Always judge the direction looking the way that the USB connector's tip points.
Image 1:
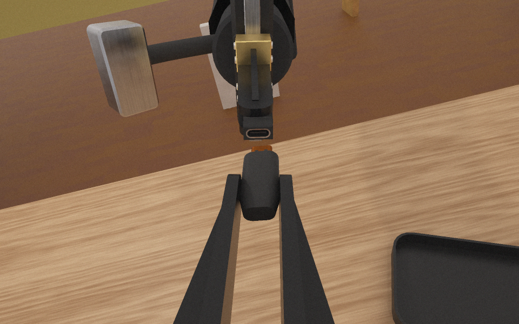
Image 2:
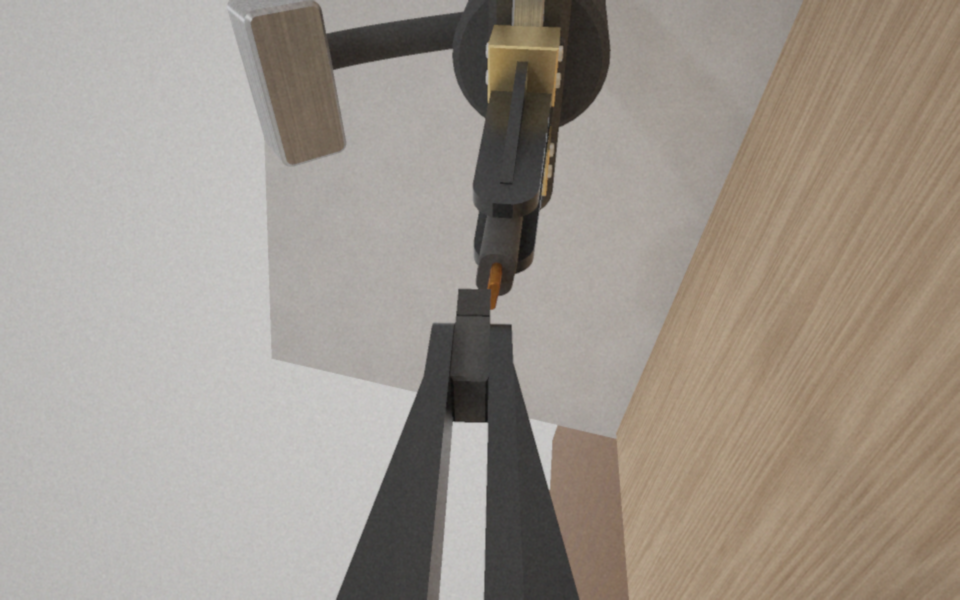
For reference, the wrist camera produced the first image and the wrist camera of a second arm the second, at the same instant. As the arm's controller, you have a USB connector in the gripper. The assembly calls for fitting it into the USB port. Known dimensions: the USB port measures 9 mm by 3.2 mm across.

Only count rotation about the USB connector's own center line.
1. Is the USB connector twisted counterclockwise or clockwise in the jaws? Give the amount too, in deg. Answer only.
counterclockwise, 6.9°
